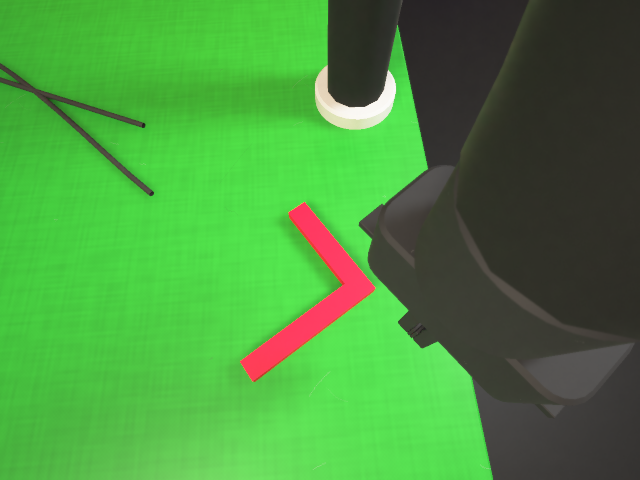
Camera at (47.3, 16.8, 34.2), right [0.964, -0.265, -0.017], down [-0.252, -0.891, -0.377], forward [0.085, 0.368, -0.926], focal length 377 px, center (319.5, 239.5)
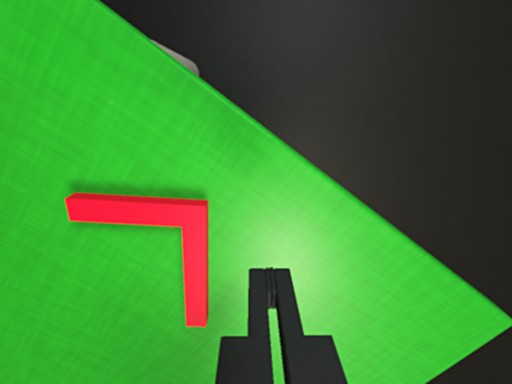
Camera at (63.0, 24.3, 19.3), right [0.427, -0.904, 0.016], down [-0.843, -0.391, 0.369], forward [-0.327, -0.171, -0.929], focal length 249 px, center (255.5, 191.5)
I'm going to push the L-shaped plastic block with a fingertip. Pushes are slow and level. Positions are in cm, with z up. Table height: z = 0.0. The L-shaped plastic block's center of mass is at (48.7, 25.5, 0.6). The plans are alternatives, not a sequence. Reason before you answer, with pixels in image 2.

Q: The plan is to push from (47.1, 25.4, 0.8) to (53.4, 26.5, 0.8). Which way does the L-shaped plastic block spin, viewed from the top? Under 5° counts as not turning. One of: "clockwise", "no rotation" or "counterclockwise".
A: Center of mass: (170, 245)
Path: (165, 261) to (175, 197)
Looking along the push, its line passes 0.2 cm left of the center of mass.
That leaves almost no lever to turn it.
Answer: no rotation

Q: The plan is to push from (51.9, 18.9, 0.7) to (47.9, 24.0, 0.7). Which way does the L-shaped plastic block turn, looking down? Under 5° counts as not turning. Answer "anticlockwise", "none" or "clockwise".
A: Center of mass: (170, 245)
Path: (253, 245) to (183, 259)
Looking along the push, its line passes 1.5 cm left of the center of mass.
Pushing on the left turns it clockwise.
Answer: clockwise

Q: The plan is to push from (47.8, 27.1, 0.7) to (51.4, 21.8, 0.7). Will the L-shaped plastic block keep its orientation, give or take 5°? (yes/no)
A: Center of mass: (170, 245)
Path: (149, 247) to (220, 237)
Looking along the push, its line passes 0.2 cm left of the center of mass.
That leaves almost no lever to turn it.
Answer: yes

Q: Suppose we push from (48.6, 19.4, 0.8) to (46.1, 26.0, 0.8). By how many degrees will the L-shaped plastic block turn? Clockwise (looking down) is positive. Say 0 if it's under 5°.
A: Center of mass: (170, 245)
Path: (233, 271) to (155, 267)
Looking along the push, its line passes 2.3 cm left of the center of mass.
Pushing on the left turns it clockwise.
Answer: 30
